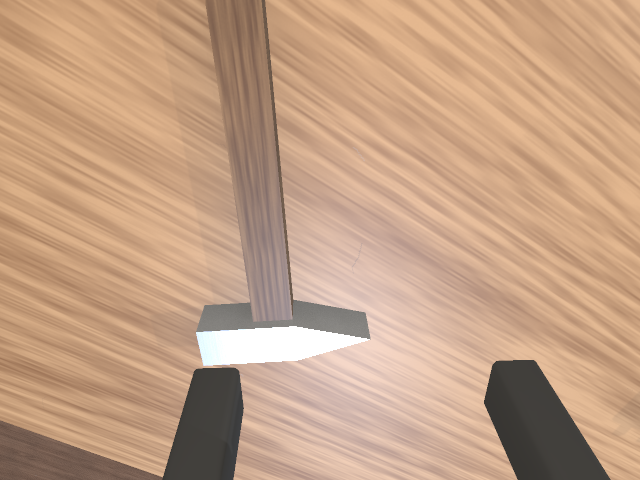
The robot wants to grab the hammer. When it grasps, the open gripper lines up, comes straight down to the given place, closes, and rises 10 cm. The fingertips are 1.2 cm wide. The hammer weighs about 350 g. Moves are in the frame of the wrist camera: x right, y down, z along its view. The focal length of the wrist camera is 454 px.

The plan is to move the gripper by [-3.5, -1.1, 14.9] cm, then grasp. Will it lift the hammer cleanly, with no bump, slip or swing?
Yes
